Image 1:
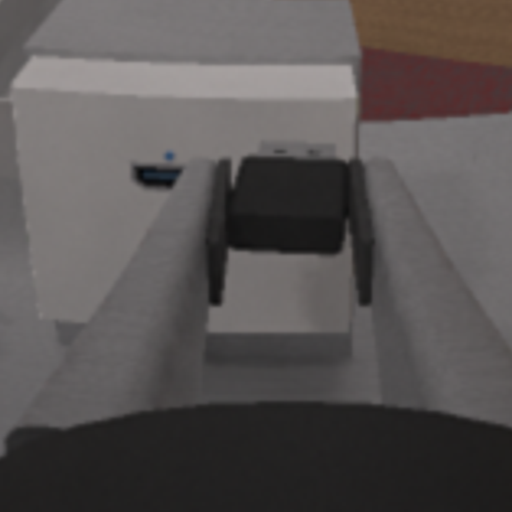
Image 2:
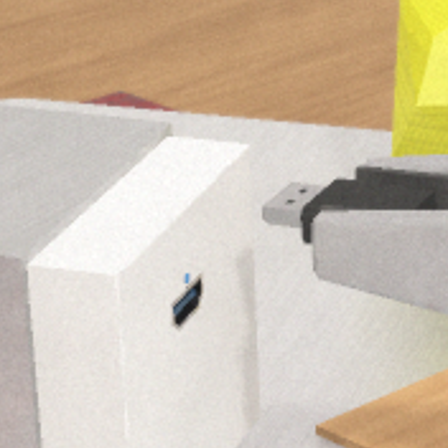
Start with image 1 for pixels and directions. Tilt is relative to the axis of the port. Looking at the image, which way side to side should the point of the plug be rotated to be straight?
Left
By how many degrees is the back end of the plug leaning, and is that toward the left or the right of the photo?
5°, toward the left.
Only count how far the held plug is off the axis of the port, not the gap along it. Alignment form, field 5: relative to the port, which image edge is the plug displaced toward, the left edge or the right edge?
Right edge
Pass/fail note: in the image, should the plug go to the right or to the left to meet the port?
To the left
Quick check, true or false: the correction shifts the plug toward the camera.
False
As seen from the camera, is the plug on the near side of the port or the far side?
near
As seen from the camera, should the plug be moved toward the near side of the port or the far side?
far
